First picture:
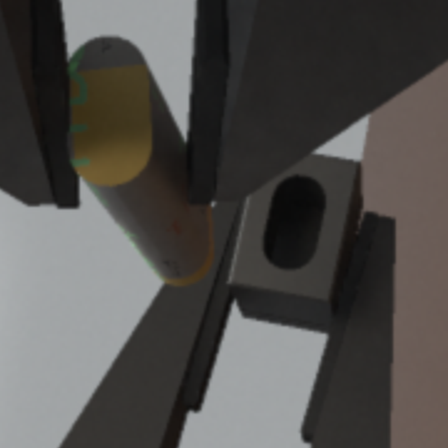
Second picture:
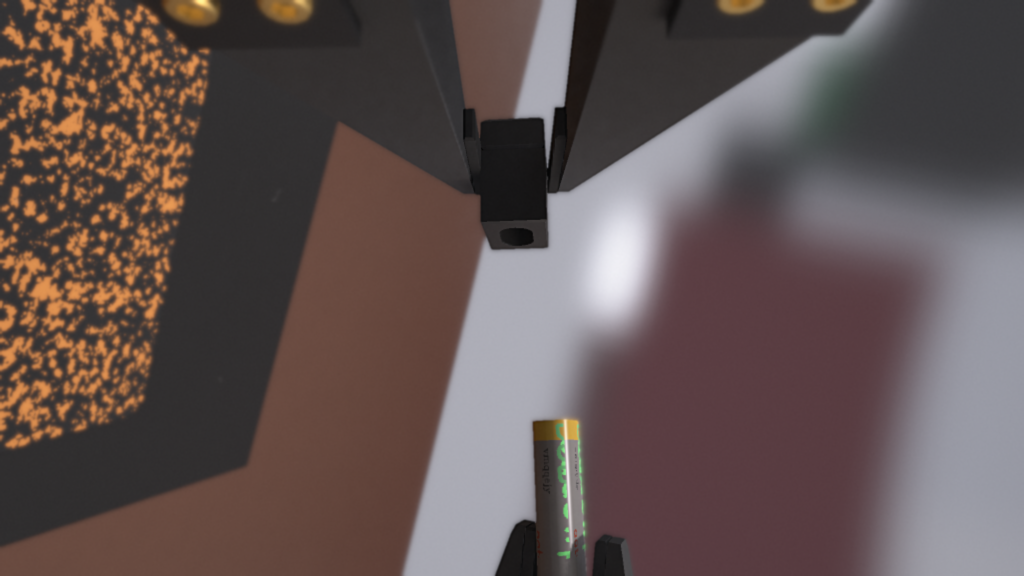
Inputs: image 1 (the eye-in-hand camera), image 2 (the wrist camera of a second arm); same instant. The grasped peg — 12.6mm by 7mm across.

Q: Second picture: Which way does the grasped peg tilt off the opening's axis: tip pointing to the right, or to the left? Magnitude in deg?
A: left, 1°
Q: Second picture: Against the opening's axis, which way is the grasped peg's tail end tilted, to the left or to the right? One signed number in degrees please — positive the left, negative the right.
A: -1
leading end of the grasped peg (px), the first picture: [179, 227]
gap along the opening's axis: 39.7 mm
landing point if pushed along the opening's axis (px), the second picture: [550, 216]
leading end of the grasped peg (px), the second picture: [555, 420]
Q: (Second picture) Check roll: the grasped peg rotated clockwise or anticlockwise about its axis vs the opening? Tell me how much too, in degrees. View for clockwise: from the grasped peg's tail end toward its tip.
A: anticlockwise, 16°
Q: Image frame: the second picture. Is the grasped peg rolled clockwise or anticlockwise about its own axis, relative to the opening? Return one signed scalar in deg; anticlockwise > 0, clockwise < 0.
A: 16
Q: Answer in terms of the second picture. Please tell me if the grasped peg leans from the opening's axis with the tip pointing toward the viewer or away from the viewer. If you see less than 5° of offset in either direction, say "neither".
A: neither
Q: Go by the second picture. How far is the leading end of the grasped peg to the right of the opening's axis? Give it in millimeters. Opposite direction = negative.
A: 7.0
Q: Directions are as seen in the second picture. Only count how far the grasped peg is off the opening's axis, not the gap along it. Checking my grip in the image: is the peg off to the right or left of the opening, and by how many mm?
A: Right, 7.0 mm
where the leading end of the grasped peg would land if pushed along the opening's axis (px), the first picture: [217, 302]
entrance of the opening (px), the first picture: [294, 222]
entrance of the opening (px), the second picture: [516, 237]
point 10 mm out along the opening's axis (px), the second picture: [517, 281]
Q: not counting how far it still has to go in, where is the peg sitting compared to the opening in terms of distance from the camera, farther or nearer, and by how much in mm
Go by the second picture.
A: nearer, 12.7 mm
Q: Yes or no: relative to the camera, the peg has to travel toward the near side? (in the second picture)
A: No
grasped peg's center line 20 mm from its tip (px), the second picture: [561, 536]
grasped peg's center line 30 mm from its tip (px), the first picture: [129, 145]
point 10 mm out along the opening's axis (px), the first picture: [289, 202]
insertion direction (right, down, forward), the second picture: [-0.01, -0.97, 0.23]
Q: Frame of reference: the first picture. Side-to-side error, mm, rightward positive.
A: -10.1 mm
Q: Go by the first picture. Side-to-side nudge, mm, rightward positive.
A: 10.1 mm
